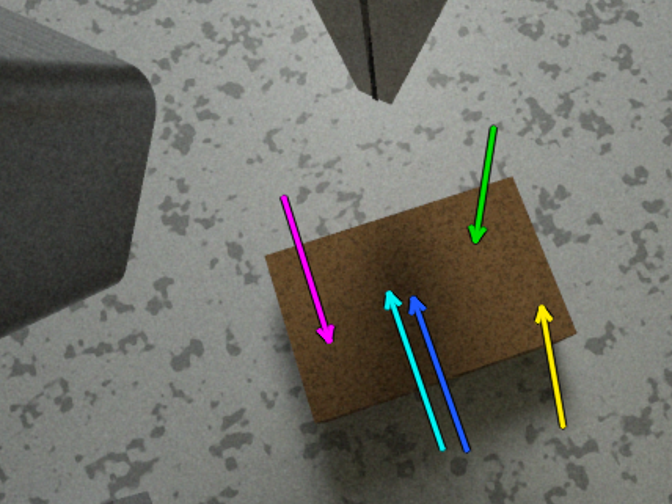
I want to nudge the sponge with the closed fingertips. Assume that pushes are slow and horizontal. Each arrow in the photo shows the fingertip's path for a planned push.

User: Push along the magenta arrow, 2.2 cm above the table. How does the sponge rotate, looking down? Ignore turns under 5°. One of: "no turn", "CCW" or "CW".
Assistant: CCW
